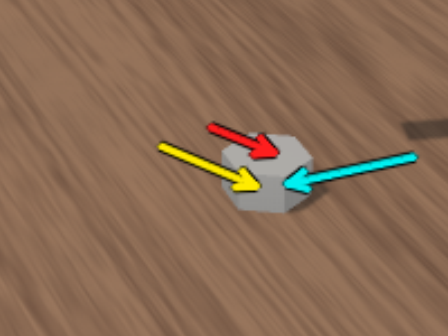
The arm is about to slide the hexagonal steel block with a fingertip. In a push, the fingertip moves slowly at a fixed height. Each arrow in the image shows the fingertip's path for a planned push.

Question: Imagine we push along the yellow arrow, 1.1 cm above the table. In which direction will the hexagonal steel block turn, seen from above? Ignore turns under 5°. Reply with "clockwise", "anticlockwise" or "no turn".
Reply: anticlockwise
